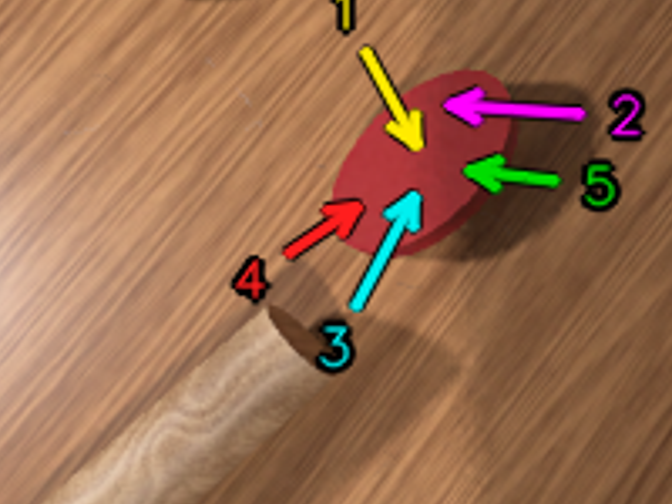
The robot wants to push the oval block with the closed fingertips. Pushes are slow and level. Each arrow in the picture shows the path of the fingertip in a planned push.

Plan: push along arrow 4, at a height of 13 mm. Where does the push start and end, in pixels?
From (289, 253) to (357, 206)

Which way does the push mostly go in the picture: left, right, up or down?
right

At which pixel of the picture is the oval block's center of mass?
(428, 164)

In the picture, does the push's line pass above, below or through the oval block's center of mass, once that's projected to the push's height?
Through it

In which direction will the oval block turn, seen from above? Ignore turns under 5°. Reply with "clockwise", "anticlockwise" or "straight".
straight
